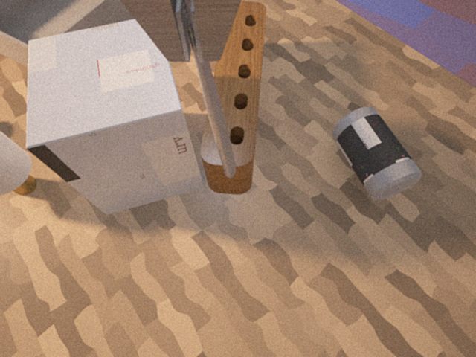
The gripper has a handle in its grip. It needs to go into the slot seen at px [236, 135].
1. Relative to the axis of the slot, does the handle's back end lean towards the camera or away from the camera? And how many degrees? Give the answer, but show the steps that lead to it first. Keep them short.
Bottom at [231, 174]
50 mm back along its center line: [212, 101]
If it were straight, that would be at [227, 113]
The difference has a component of 14.5 px away from the camera
At about 2.02 px/mm, that's 14.5 / 2.02 = 7.2 mm
Its back end leans asin(7.2 / 50) = 8° that way, so its bottom points towards the camera
Answer: away, 8°

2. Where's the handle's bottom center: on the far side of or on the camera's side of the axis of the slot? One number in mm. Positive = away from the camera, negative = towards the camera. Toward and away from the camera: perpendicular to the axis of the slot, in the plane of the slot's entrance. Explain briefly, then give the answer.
Bottom at [231, 174], slot at [236, 135]
Gap along the axis ≈ 0.4 mm
Pushed straight in, it lands at [231, 175]
Its miss has a component of 39.3 px towards the camera
Scale that way ≈ 1.54 px/mm
Offset = 39.3 / 1.54 = 25.5 mm
Answer: -25.5

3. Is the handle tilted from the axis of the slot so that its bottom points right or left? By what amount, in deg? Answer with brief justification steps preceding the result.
Bottom at [231, 174]
50 mm back along its center line: [212, 101]
If it were straight, that would be at [227, 113]
The difference has a component of 14.8 px left
At about 2.58 px/mm, that's 14.8 / 2.58 = 5.7 mm
Its back end leans asin(5.7 / 50) = 7° that way, so its bottom points right
Answer: right, 7°

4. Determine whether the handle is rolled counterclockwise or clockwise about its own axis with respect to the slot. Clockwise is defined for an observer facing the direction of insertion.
clockwise

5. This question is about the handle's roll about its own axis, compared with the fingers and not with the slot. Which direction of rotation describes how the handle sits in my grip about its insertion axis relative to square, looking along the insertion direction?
Clockwise

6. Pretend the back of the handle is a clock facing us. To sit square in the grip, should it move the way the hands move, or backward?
It should move backward, 32°.
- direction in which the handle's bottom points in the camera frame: [0.14, 0.56, 0.82]
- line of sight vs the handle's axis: 37°
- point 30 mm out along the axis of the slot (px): [235, 99]
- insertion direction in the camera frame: [0.01, 0.45, 0.90]
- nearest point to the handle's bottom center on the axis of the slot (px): [236, 135]
